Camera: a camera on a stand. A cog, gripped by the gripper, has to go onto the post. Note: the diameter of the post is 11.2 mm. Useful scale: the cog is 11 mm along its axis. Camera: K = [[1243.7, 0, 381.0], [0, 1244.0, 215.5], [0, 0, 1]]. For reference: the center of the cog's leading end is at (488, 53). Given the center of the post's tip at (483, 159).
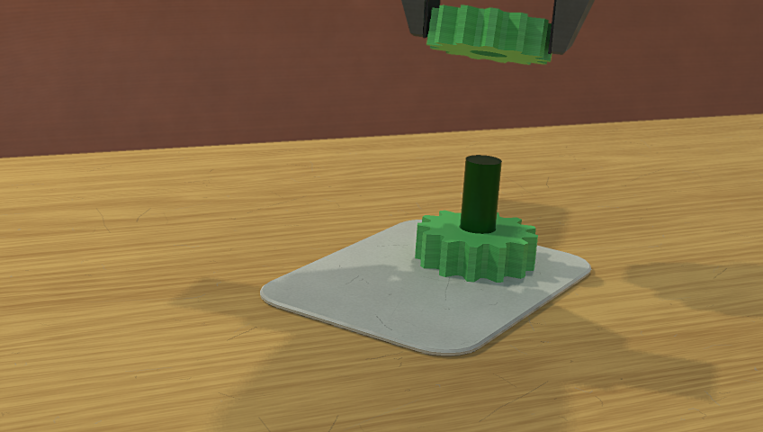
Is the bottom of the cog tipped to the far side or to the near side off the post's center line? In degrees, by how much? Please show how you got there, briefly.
If it were straight, the cog would be seen about 80° from end-on
It's seen about 97° from end-on
Its tail end leans 97 - 80 = 17° to the far side, so its bottom points to the near side
Answer: 17 degrees to the near side
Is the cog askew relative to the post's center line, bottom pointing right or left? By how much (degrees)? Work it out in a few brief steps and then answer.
Bottom at (488, 53)
10 mm back along its center line: (493, 21)
If it were straight, that would be at (491, 21)
The difference has a component of 1.9 px right
At about 3.31 px/mm, that's 1.9 / 3.31 = 0.6 mm
Its tail end leans asin(0.6 / 10) = 3° that way, so its bottom points left
Answer: 3 degrees left
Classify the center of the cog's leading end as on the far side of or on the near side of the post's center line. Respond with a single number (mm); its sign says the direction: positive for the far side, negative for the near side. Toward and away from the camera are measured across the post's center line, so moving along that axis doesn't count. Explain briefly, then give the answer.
Bottom at (488, 53), post at (483, 159)
Gap along the axis ≈ 32.2 mm
Pushed straight on, it lands at (479, 155)
Its miss has a component of 3.7 px to the far side
Scale that way ≈ 0.83 px/mm
Offset = 3.7 / 0.83 = 4.5 mm
Answer: 4.5
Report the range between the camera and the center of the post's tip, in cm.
38.6 cm
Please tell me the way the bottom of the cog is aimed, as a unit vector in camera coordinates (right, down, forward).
[-0.14, 0.99, 0.03]
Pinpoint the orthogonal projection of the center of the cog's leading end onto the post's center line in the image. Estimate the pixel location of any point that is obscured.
(492, 56)
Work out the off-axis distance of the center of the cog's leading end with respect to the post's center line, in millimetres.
4.7
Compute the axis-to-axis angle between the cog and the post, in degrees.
17
